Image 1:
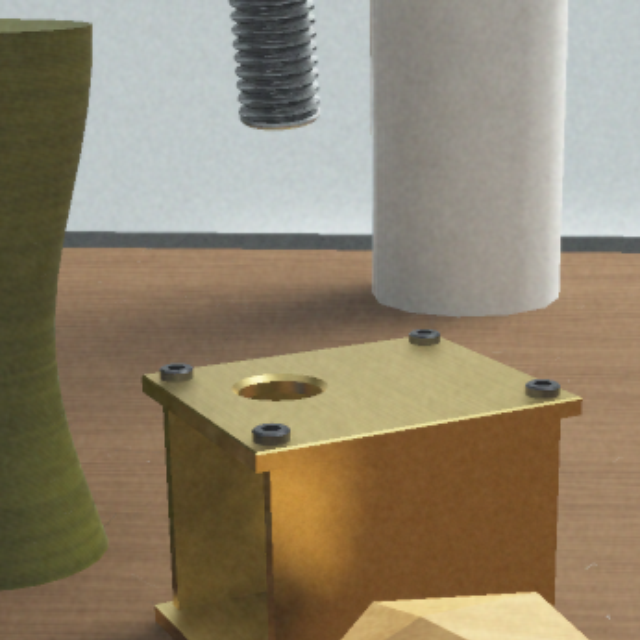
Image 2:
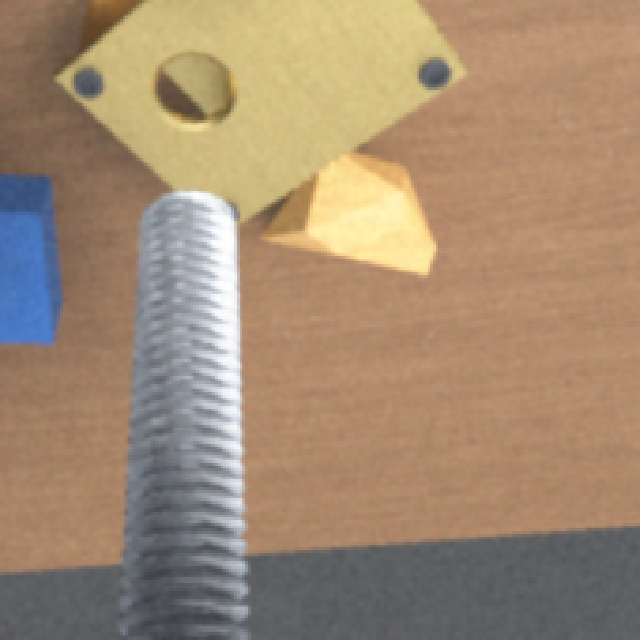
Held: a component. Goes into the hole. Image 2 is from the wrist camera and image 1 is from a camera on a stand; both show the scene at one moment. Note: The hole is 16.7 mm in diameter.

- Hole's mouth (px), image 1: x=280, y=387
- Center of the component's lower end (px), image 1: x=280, y=117
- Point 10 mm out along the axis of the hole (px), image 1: x=278, y=337
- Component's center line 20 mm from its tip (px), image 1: x=272, y=11
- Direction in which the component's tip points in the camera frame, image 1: [0.04, 0.86, 0.50]
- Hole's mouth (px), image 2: x=193, y=92
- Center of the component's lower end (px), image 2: x=188, y=220
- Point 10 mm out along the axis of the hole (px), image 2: x=192, y=116
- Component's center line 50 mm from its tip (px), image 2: x=184, y=515
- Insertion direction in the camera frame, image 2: [0.00, -0.64, 0.77]
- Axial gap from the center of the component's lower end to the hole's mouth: 51.8 mm
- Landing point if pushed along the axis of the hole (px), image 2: x=193, y=72
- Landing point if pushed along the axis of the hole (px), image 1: x=286, y=380
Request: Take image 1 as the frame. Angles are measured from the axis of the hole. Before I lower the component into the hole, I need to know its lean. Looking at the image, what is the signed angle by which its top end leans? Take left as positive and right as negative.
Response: 2.8°
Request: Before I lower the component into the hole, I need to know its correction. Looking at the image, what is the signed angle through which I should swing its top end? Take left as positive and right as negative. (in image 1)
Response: -2.8°
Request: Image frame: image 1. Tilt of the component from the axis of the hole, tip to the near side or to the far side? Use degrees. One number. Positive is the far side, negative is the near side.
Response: 11.4
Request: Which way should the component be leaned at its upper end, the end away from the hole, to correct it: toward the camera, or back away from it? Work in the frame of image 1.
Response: Back away from it
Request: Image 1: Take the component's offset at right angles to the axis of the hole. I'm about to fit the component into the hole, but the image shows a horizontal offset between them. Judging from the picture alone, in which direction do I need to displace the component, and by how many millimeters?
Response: Left, 1.4 mm.
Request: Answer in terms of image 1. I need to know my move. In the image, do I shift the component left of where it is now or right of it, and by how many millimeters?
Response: Left of it, 1.4 mm
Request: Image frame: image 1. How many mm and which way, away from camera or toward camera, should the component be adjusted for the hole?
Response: 4.7 mm toward the camera.
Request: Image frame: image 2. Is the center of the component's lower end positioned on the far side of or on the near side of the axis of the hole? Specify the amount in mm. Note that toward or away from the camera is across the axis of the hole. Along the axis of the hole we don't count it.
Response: Near side, 4.9 mm
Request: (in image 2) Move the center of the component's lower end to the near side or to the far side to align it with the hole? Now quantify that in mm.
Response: Far side, 4.9 mm
